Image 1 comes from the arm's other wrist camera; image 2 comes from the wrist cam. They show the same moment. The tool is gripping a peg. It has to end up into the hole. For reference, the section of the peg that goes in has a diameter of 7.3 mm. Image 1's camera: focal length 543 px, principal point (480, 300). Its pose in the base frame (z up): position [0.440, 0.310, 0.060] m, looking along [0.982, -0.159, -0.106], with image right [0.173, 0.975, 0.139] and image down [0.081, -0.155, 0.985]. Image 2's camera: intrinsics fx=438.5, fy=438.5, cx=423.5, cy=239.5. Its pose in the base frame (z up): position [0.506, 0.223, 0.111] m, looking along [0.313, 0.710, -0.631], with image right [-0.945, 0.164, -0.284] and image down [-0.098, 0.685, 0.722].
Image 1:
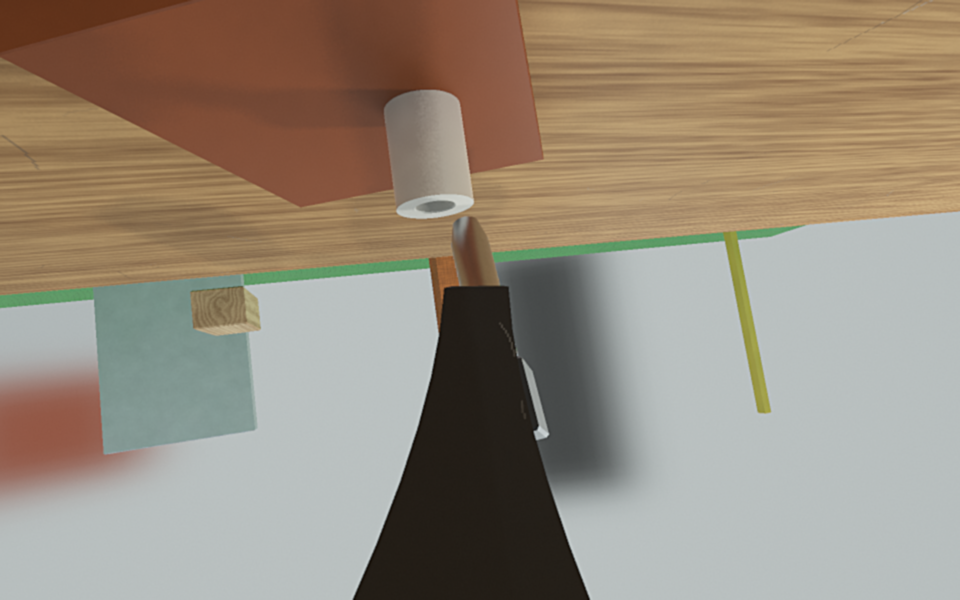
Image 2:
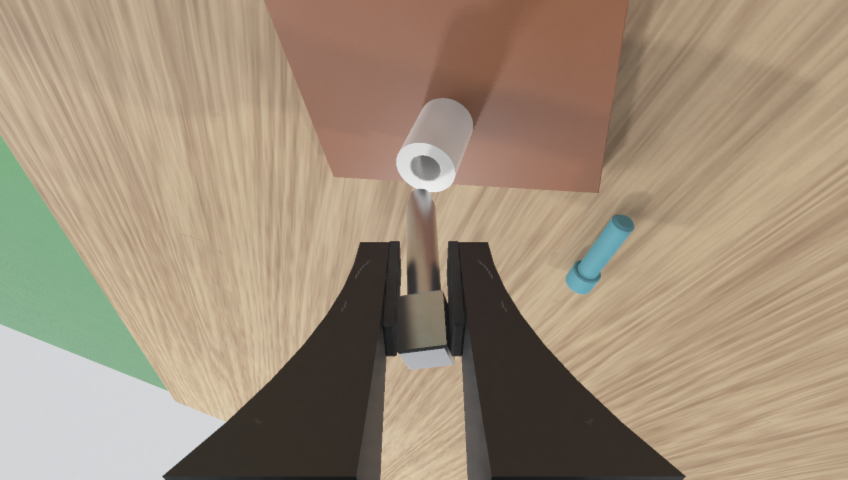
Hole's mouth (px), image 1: (435, 207)
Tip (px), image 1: (465, 223)
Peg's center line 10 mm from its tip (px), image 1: (475, 268)
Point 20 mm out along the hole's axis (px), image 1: (448, 308)
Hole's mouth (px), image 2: (425, 168)
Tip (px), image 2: (420, 195)
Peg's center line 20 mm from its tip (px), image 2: (422, 262)
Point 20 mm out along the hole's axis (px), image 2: (399, 225)
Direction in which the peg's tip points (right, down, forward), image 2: [-0.03, -0.80, 0.60]
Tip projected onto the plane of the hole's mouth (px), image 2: (424, 184)
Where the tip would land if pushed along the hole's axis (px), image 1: (462, 203)
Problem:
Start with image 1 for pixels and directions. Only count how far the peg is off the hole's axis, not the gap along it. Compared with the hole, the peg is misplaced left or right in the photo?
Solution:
Right
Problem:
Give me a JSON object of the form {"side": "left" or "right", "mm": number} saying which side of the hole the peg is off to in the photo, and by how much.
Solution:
{"side": "right", "mm": 5.3}
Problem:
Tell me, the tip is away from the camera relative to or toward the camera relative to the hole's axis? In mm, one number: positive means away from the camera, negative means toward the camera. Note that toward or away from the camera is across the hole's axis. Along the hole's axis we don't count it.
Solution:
0.0
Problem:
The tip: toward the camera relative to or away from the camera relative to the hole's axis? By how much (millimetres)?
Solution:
0.0 mm
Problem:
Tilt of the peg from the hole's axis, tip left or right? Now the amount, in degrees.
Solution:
4° left
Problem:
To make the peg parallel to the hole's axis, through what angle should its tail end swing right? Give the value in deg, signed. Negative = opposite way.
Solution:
-4
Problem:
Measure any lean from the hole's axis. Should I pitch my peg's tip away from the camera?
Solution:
No.
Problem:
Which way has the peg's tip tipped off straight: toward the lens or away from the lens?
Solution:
Away from the lens, by 19°.
